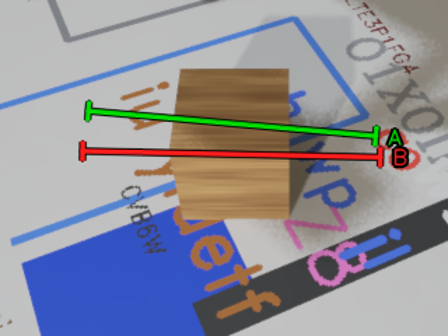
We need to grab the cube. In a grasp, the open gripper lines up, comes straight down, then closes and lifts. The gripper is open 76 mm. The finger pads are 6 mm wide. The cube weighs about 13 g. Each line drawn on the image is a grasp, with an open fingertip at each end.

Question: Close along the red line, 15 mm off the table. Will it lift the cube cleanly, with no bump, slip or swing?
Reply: Yes
